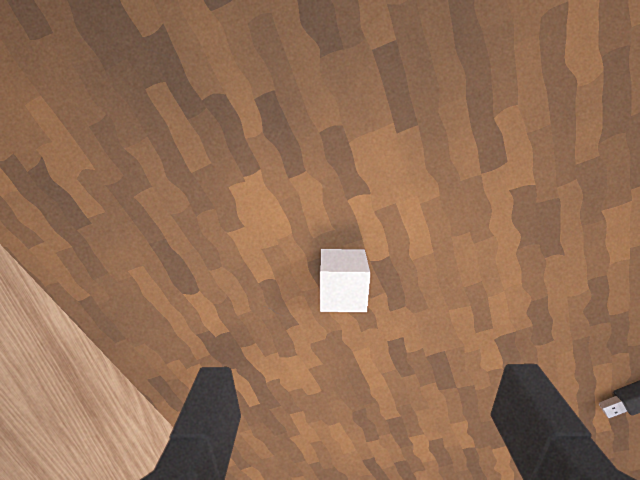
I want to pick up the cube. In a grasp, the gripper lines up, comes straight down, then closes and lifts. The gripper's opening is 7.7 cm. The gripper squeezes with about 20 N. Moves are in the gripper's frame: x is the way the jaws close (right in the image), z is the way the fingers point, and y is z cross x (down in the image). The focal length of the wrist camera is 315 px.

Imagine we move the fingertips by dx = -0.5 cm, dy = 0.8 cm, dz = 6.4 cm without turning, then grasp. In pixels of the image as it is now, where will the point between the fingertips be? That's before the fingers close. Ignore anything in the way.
(339, 290)

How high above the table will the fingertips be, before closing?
2.0 cm

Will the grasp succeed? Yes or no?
Yes

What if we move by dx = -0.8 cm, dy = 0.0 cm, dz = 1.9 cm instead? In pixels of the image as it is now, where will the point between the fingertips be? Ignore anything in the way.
(337, 345)

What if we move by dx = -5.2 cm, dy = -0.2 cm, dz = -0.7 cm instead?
(180, 409)
